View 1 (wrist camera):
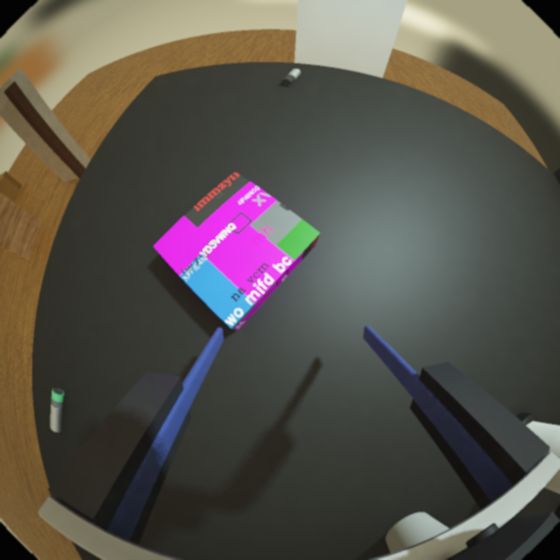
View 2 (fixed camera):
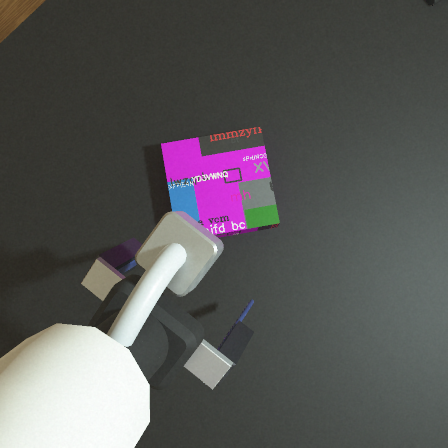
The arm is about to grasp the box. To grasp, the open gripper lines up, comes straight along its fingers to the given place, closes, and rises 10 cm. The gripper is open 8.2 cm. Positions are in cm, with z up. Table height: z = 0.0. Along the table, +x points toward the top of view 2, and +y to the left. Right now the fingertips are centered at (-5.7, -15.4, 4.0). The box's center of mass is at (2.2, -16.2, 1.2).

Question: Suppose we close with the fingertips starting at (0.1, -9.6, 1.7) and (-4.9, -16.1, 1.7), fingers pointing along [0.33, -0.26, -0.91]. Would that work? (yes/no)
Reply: no
